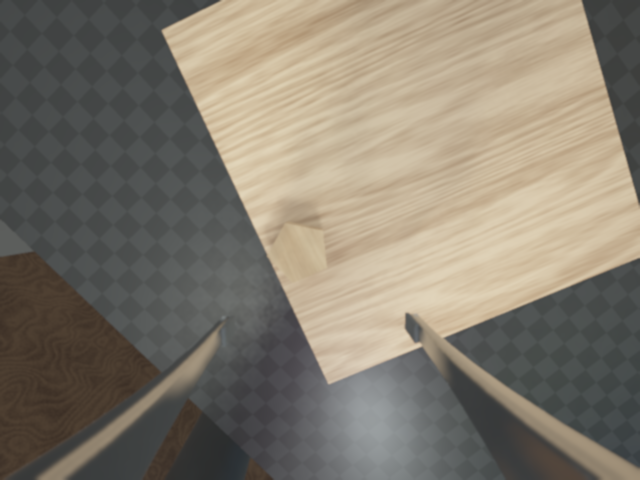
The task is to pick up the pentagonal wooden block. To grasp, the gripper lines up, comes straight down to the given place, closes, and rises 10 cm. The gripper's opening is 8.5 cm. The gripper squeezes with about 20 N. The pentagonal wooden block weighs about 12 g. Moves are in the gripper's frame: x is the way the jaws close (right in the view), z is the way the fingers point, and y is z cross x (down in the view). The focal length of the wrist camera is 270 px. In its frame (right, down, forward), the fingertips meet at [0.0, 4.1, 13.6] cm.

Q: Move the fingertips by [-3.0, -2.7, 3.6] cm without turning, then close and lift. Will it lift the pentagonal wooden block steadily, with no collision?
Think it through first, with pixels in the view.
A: Open fingertips: [202, 257] and [339, 255]
Their height above the table: 3.3 cm
Way in: clear.
Between the pads: nothing. They close 1.6 cm short of it.
Answer: No
